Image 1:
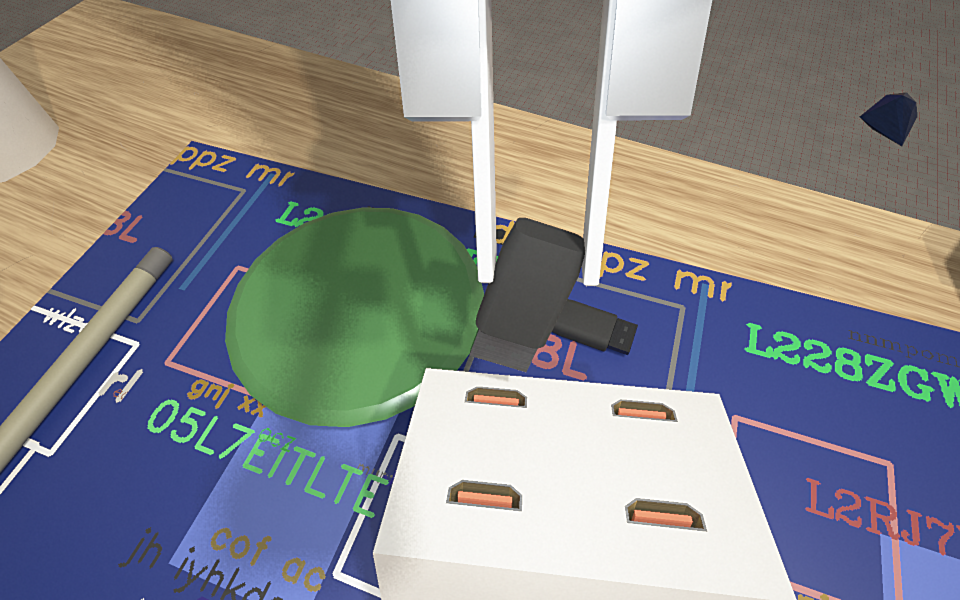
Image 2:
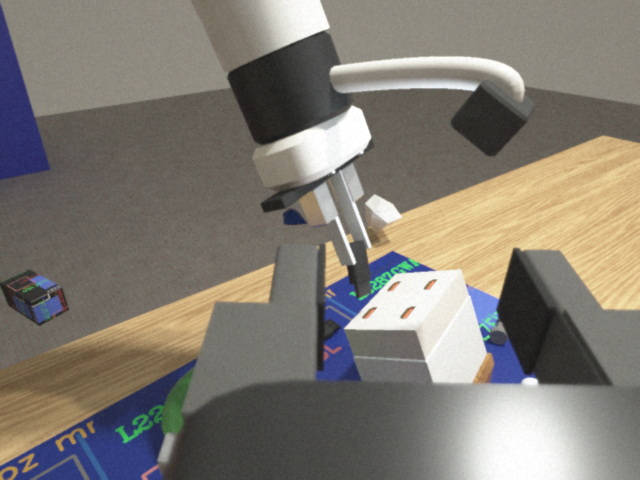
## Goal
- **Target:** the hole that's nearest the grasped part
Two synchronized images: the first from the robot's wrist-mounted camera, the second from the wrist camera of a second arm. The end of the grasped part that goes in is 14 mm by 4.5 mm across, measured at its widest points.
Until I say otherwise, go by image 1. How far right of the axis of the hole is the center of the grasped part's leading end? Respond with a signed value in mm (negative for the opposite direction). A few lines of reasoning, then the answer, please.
Tip at (498, 358), hole at (496, 396)
Gap along the axis ≈ 12.8 mm
Pushed straight in, it lands at (496, 396)
Its miss has a component of 0.1 px right
Scale that way ≈ 3.98 px/mm
Offset = 0.1 / 3.98 = 0.0 mm
Answer: 0.0
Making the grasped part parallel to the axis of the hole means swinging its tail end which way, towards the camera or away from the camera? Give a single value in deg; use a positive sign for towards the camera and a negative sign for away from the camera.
-1
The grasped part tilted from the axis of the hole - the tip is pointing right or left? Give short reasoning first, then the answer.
Tip at (498, 358)
30 mm back along its center line: (542, 254)
If it were straight, that would be at (503, 247)
The difference has a component of 39.0 px right
At about 4.92 px/mm, that's 39.0 / 4.92 = 7.9 mm
Its tail end leans asin(7.9 / 30) = 15° that way, so its tip points left
Answer: left
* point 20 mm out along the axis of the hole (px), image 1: (499, 334)
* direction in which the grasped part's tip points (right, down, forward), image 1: [-0.28, 0.77, 0.58]
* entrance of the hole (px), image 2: (369, 312)
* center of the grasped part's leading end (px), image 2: (363, 295)
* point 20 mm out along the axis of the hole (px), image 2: (359, 285)
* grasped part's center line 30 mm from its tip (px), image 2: (355, 249)
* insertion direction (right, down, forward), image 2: [0.34, 0.91, 0.25]
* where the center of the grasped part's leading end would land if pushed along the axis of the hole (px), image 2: (369, 312)
